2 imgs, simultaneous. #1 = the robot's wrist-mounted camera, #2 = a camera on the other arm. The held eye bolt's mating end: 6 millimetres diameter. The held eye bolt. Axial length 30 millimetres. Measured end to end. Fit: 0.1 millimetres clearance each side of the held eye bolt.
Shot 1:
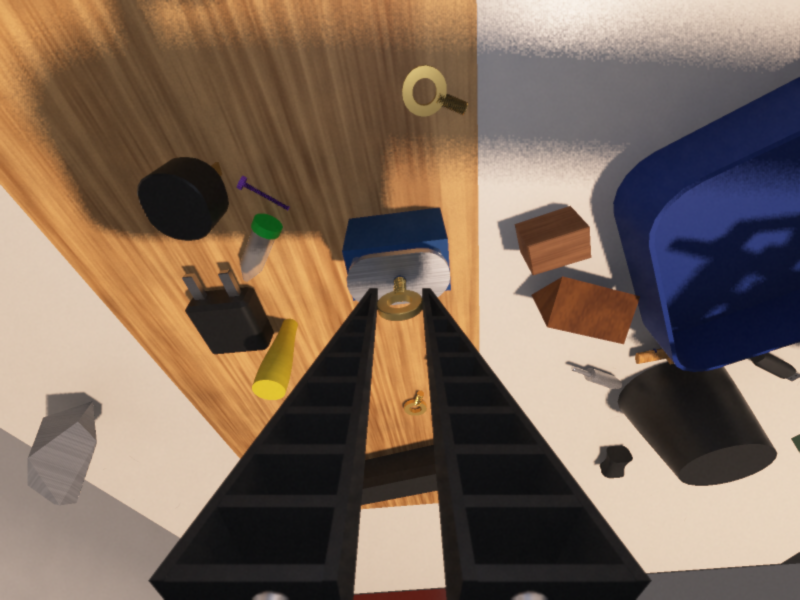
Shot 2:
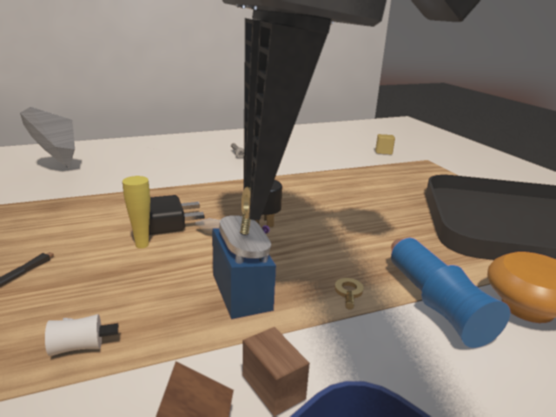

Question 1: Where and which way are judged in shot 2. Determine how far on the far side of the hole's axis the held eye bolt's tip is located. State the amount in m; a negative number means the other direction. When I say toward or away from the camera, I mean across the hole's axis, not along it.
0.0000
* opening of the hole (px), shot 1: (399, 281)
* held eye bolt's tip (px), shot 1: (399, 281)
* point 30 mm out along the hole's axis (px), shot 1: (399, 316)
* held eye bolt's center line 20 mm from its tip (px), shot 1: (399, 303)
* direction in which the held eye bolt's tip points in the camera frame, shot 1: [0.00, -0.52, 0.86]
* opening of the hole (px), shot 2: (244, 232)
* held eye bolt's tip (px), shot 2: (244, 232)
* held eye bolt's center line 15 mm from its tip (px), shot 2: (247, 211)
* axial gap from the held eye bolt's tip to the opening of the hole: 0.0005 m
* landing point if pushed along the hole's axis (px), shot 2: (244, 232)
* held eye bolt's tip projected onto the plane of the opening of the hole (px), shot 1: (399, 281)
